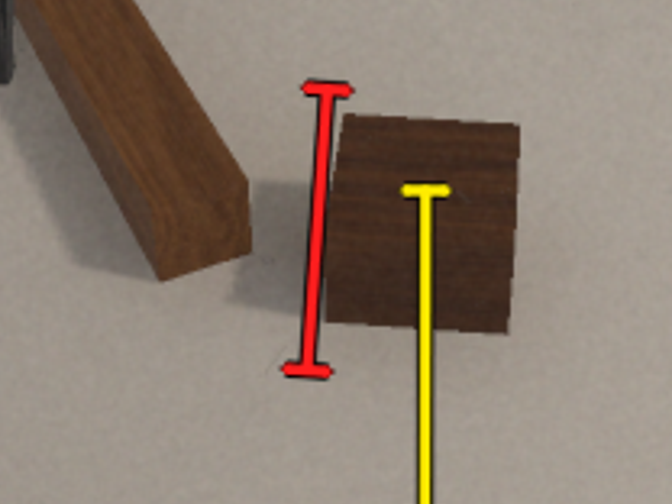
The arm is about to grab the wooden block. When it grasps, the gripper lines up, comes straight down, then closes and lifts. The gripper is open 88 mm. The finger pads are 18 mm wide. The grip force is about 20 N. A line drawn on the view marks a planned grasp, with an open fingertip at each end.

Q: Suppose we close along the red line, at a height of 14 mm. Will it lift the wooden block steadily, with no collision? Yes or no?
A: Yes
